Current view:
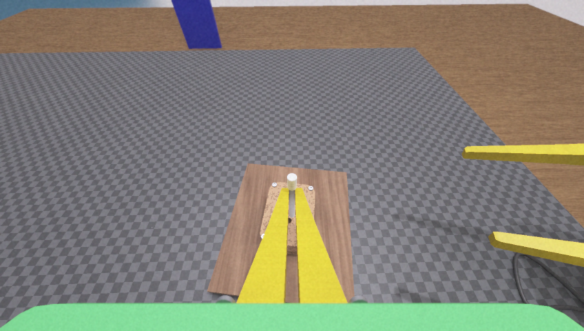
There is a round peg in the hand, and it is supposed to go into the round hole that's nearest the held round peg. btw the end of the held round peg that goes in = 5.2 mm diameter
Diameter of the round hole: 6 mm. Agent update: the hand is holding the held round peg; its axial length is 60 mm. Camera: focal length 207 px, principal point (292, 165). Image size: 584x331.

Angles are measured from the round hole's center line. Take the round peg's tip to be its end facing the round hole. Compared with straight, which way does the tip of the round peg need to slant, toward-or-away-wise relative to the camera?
Away from the camera

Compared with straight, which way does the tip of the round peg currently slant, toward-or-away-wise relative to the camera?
Toward the camera

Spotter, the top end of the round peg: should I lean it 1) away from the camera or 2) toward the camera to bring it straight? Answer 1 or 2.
2

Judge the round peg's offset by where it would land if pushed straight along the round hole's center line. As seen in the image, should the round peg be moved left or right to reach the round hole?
Left

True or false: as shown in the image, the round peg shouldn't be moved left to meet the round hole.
False

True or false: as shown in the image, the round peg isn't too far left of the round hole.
True
